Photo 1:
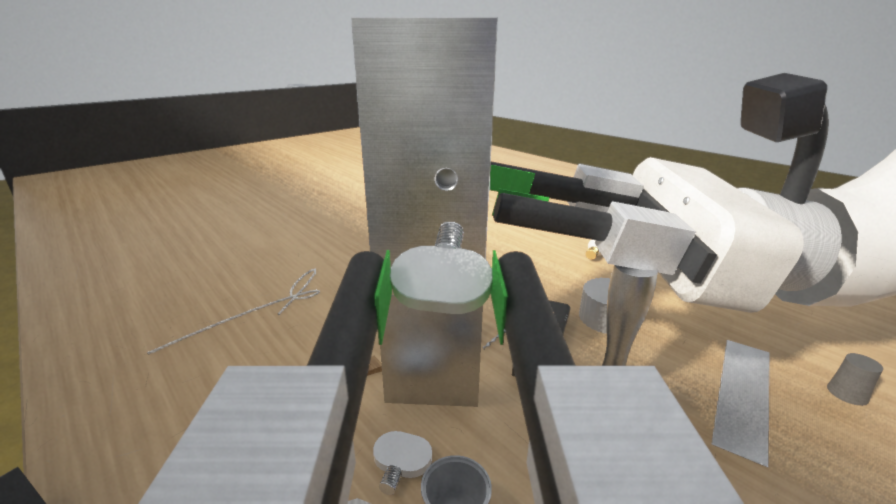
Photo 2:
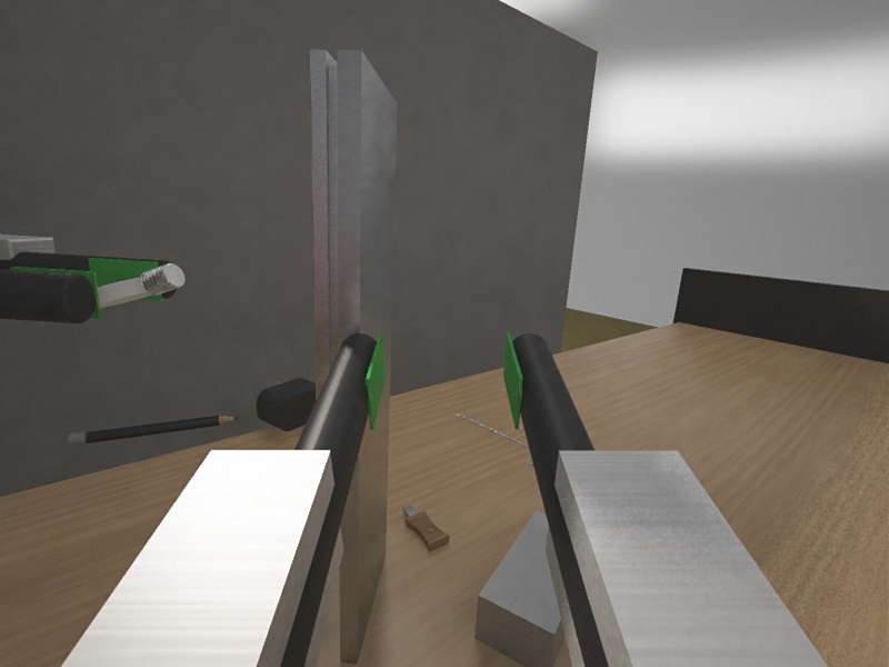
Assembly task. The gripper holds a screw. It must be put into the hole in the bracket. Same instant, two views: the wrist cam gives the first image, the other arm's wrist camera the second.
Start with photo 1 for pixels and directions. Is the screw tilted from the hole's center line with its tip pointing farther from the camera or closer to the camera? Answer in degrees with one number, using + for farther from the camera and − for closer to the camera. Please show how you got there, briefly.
If it were straight, the screw would be seen about 24° from end-on
It's seen about 45° from end-on
Its back end leans 45 - 24 = 21° farther from the camera, so its tip points closer to the camera
=> -21
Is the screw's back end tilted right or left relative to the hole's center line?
left
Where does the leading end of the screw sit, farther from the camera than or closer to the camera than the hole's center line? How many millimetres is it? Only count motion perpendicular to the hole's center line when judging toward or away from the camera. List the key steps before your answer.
Photo 1: tip at (451, 230), hole at (446, 179)
Photo 2: tip at (175, 275), hole at (333, 278)
Let g be the gap along the axis, d the offset away from photo 1's camera, and s the offset to the right in photo 1
s ≈ 5.1 mm
In photo 1 it looks 19.1 mm out along the axis: 0.29 g + 0.96 d - 0.04 s = 19.1
In photo 2 it looks 60.2 mm out along the axis: 0.96 g - 0.07 d + 0.28 s = 60.2
Solving: g = 61.3 mm, d = 1.6 mm
=> farther, 1.6 mm
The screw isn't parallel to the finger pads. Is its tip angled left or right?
right
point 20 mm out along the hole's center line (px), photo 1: (444, 191)
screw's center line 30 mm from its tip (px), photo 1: (438, 290)
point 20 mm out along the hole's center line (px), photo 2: (283, 275)
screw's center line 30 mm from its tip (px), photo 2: (117, 295)
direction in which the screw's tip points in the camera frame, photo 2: [0.94, -0.24, -0.24]
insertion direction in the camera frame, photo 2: [1.00, 0.07, -0.05]
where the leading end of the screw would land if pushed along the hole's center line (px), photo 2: (329, 284)
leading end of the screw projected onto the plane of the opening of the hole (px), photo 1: (455, 182)
